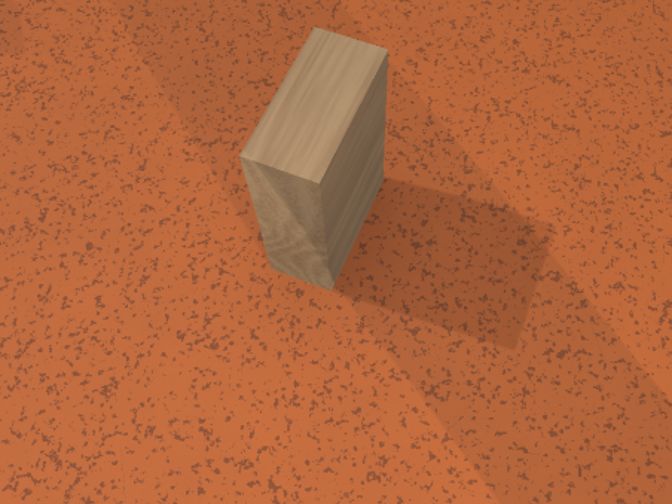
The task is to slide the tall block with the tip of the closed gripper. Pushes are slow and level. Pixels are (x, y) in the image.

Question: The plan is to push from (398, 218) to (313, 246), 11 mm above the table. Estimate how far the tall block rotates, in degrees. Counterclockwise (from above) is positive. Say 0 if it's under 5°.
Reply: -29
